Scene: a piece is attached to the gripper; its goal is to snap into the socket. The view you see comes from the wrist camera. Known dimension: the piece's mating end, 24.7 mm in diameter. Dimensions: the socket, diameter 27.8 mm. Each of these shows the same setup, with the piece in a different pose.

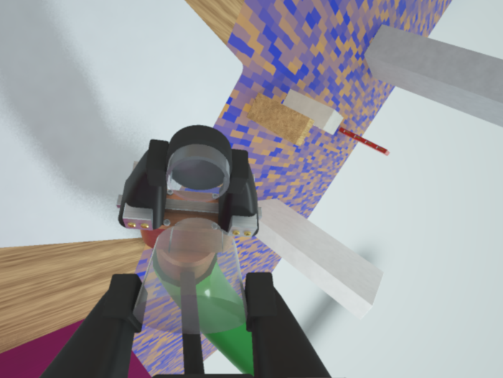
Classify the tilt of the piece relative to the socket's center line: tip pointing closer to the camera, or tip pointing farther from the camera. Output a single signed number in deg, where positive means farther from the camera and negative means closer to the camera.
0

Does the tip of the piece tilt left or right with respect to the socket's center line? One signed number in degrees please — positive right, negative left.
0

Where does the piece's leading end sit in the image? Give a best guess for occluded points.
[197, 232]

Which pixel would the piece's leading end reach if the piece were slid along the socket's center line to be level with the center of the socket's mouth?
[199, 195]

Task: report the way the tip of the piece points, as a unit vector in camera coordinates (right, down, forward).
[-0.01, -0.78, 0.63]

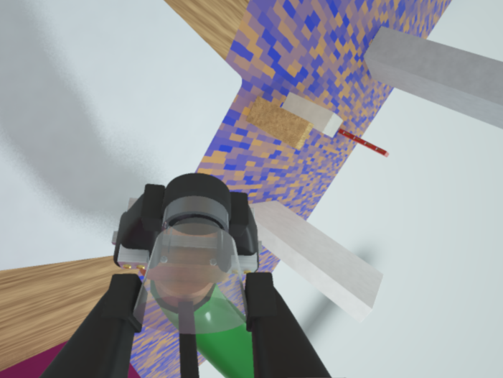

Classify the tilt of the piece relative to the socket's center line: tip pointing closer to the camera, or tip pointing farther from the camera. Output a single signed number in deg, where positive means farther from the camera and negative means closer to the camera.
0

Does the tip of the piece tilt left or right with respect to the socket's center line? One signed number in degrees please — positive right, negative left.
0

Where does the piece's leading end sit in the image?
[196, 232]

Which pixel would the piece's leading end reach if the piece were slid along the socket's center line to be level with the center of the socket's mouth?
[196, 232]

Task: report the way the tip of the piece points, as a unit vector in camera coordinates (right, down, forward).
[-0.02, -0.78, 0.63]

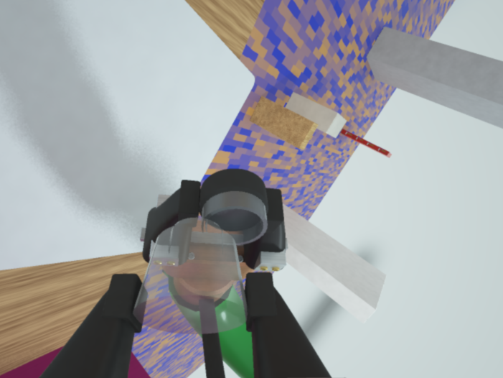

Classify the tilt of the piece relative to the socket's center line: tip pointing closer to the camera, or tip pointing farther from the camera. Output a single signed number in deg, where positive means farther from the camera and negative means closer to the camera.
0

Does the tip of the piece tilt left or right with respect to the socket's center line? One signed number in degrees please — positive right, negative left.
0

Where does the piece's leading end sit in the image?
[197, 232]

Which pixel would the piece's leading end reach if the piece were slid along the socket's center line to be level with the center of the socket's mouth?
[197, 229]

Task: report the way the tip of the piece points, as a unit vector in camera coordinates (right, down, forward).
[-0.01, -0.78, 0.63]
